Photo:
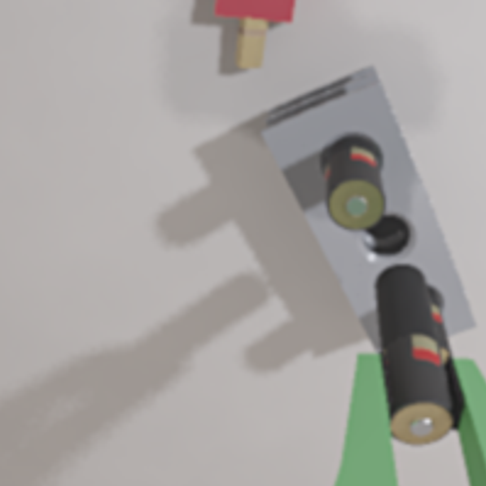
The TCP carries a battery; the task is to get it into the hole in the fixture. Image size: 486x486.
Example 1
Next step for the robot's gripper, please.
Swing the battery's rear end 3 degrees closer to the camera, pivoting on its tip. Shift the battery 2 mm left and 4 mm closer to the camera. Then slide it straight in.
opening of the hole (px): (386, 238)
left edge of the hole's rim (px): (362, 242)
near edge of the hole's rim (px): (382, 216)
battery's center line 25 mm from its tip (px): (407, 330)
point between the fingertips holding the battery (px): (413, 367)
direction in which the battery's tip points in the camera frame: [-0.02, -0.69, 0.73]
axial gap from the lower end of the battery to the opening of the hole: 29 mm
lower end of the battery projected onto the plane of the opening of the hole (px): (392, 245)
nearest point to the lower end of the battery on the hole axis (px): (393, 276)
